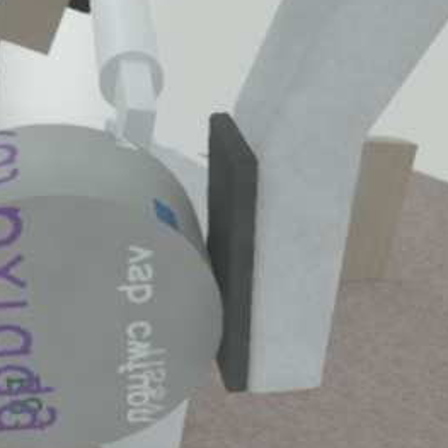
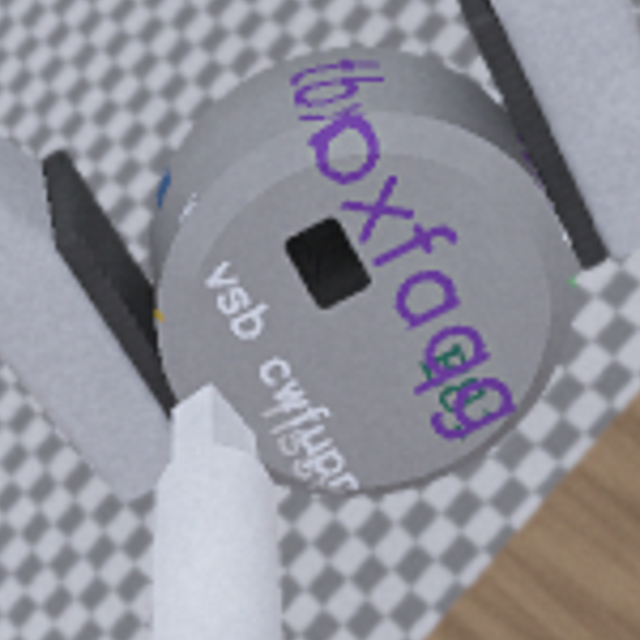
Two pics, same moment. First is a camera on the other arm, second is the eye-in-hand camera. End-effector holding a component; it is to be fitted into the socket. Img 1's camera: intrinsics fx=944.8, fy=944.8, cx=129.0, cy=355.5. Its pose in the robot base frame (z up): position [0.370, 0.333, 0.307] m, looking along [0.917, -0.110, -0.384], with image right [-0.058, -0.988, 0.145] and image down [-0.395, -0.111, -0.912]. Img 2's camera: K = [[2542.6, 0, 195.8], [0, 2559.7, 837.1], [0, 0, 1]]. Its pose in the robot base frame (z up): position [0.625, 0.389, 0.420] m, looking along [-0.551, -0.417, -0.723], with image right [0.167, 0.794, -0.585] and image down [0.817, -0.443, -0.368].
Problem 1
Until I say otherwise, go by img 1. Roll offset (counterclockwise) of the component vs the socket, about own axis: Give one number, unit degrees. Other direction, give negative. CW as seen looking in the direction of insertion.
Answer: 9
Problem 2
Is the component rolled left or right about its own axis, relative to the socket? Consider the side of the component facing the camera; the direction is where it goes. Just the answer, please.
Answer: Right
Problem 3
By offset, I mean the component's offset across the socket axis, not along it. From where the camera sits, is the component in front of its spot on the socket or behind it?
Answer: behind
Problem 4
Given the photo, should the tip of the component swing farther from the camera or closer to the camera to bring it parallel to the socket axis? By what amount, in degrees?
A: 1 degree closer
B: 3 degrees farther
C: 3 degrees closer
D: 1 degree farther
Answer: C
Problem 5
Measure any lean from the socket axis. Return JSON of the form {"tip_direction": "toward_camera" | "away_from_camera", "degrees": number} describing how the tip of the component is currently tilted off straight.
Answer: {"tip_direction": "away_from_camera", "degrees": 3}
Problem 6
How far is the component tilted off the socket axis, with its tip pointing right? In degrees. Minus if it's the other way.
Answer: -2
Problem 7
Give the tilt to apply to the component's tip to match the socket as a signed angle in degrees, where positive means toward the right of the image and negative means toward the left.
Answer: +2°
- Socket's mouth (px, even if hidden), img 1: (51, 199)
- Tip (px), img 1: (138, 130)
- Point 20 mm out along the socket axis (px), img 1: (43, 114)
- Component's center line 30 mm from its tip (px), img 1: (122, 21)
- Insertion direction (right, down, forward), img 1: [0.11, 0.66, -0.74]
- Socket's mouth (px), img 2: (327, 263)
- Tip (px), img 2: (214, 423)
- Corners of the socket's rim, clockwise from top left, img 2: (282, 242), (334, 215), (372, 284), (321, 311)
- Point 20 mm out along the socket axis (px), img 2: (353, 382)
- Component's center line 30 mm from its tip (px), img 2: (217, 626)
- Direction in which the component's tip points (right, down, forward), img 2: [0.00, -0.59, 0.81]
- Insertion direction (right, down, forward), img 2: [-0.06, -0.62, 0.78]
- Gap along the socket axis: 15.1 mm
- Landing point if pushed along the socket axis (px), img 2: (203, 332)
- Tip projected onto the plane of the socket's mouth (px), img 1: (153, 195)
